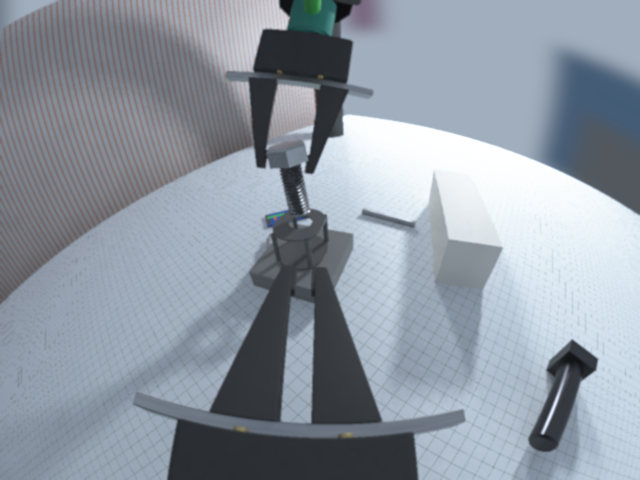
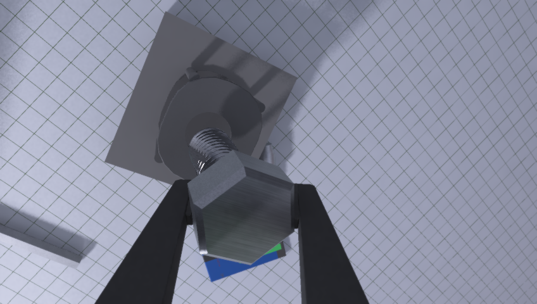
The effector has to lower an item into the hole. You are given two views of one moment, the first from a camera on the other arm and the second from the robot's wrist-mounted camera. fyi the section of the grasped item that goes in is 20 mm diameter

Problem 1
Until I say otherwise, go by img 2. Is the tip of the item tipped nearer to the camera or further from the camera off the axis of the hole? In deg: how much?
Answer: 7° nearer

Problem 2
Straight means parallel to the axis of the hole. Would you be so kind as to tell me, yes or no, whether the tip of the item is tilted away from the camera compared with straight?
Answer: No

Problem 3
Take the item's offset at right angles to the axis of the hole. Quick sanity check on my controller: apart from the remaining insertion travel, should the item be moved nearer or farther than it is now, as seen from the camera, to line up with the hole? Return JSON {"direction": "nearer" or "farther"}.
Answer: {"direction": "nearer"}

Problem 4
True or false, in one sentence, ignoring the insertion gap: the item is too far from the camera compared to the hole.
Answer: True, it is too far from the camera.
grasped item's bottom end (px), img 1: (299, 212)
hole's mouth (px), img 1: (300, 221)
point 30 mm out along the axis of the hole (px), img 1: (296, 192)
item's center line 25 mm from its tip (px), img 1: (294, 187)
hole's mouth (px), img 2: (208, 134)
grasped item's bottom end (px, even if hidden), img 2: (210, 147)
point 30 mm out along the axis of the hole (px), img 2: (216, 153)
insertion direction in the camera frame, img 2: [-0.25, -0.28, 0.93]
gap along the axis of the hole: 7.9 mm
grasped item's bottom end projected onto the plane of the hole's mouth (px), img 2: (208, 143)
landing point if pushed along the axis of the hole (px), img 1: (300, 219)
